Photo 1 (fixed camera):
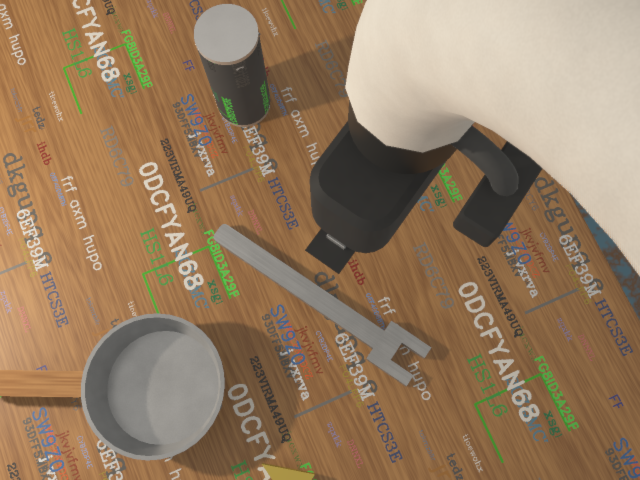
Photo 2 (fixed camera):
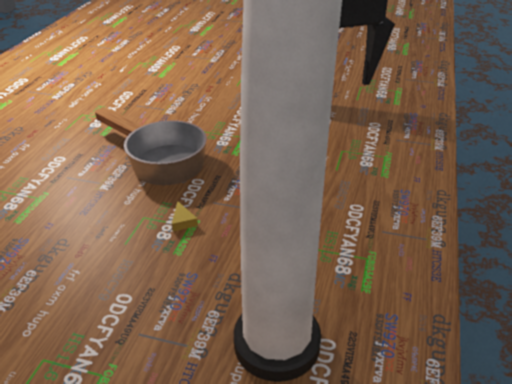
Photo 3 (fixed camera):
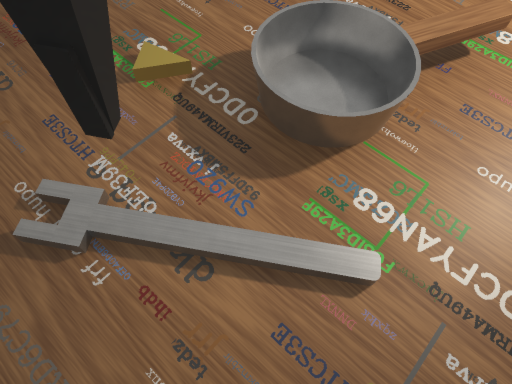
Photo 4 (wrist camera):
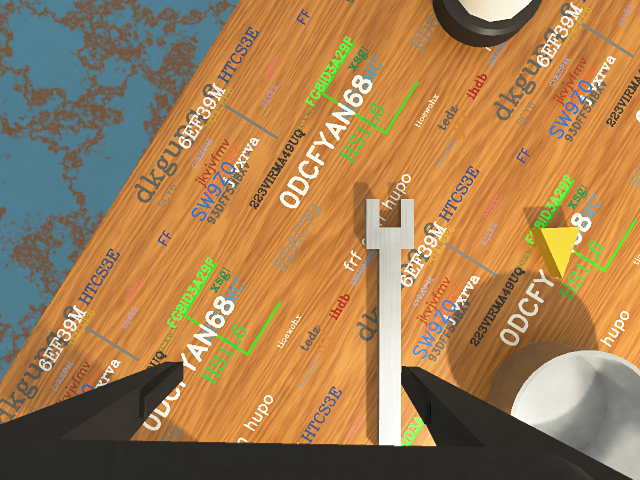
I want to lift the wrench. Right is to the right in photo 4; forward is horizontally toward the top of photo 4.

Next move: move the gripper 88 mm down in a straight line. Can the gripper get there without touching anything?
Yes.
